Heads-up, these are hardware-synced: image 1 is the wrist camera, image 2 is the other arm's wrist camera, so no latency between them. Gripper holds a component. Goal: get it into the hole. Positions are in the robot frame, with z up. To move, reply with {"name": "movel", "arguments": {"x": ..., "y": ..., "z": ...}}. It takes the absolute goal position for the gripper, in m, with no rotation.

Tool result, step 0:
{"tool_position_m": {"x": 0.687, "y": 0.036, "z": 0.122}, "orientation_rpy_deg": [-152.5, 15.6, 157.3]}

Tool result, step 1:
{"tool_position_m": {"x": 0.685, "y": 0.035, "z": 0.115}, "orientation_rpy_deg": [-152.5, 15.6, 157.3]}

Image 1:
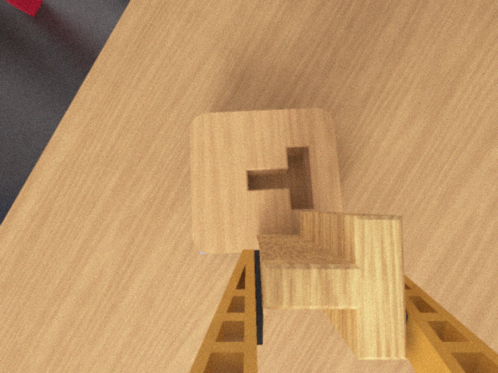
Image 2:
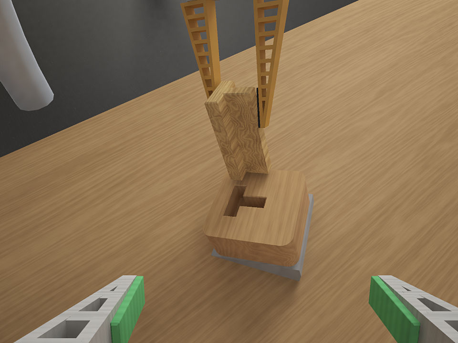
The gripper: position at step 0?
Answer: {"x": 0.687, "y": 0.036, "z": 0.122}

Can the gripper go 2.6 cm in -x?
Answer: {"name": "movel", "arguments": {"x": 0.659, "y": 0.035, "z": 0.115}}

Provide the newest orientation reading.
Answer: [-152.5, 15.6, 157.3]
